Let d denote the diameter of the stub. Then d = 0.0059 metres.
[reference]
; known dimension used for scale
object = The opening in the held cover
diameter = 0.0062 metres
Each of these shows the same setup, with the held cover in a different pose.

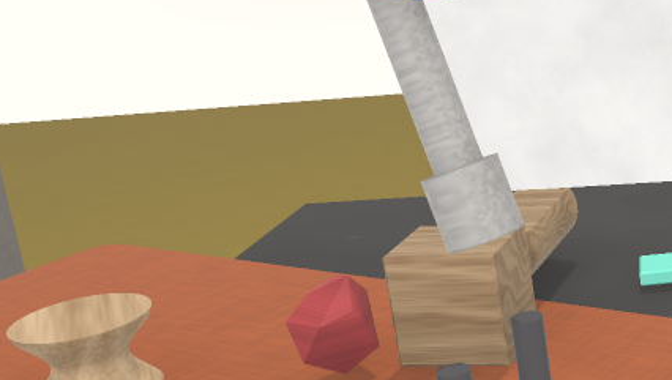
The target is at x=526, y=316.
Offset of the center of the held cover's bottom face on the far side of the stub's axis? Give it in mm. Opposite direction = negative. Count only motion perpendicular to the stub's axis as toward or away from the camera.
5

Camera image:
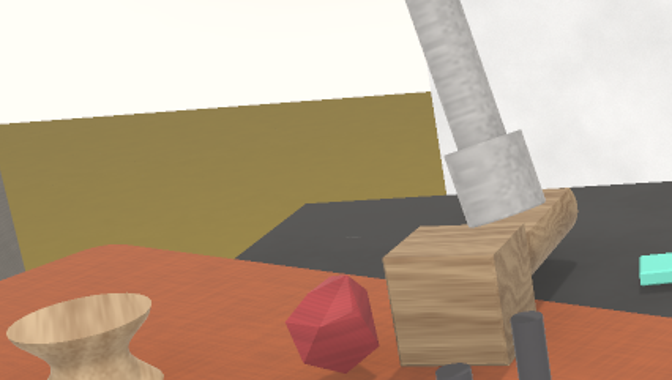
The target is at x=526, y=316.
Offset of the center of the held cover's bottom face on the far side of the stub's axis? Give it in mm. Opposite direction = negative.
6

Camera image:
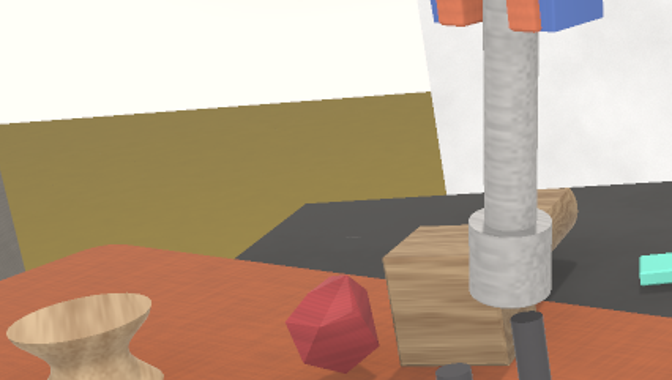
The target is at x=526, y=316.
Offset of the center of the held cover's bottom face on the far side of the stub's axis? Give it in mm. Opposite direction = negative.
2

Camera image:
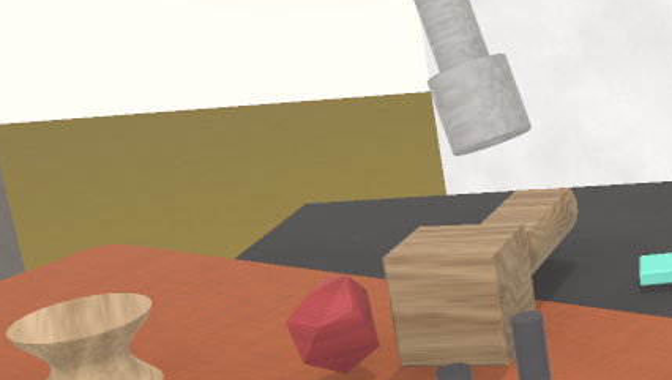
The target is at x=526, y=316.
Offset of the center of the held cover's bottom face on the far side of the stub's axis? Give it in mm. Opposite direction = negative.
4

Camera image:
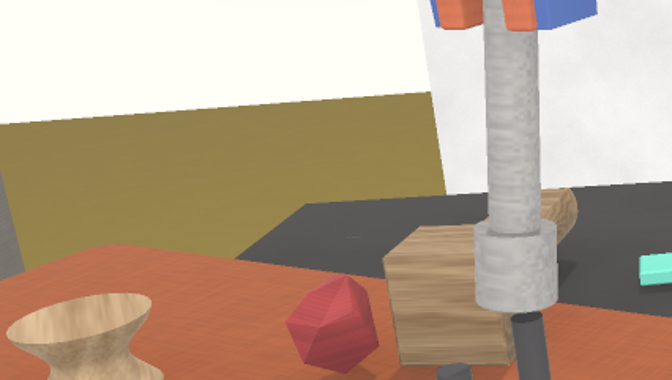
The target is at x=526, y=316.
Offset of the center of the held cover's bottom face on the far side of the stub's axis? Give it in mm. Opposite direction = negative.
0

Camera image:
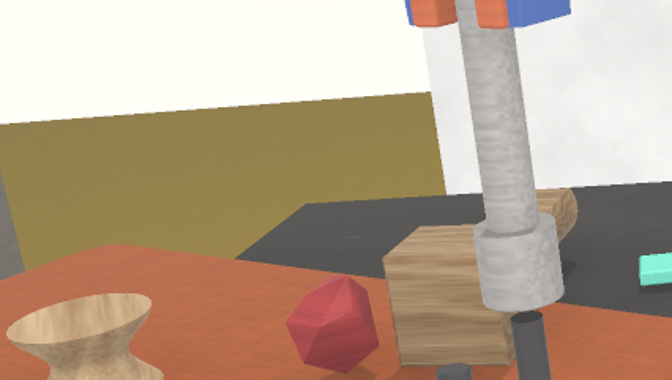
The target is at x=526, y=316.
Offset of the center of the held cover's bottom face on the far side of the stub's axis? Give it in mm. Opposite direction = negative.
0

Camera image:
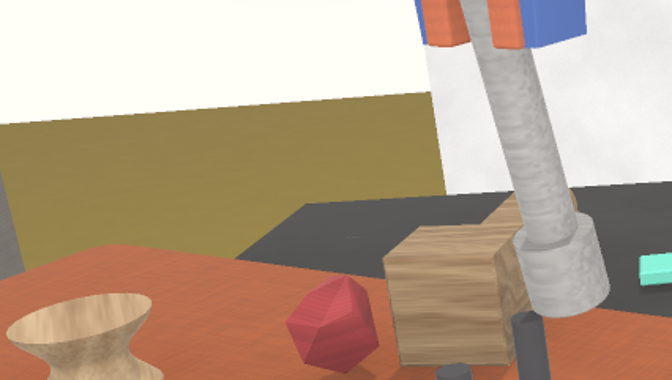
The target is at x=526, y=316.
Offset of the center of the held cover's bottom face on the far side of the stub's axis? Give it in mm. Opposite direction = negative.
3

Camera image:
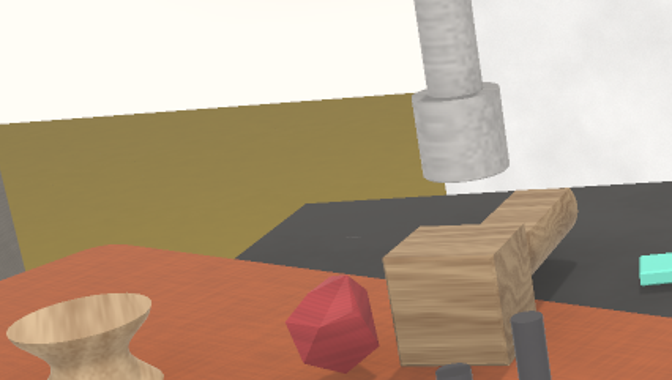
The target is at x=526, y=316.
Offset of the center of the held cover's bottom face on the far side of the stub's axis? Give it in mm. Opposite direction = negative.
-6
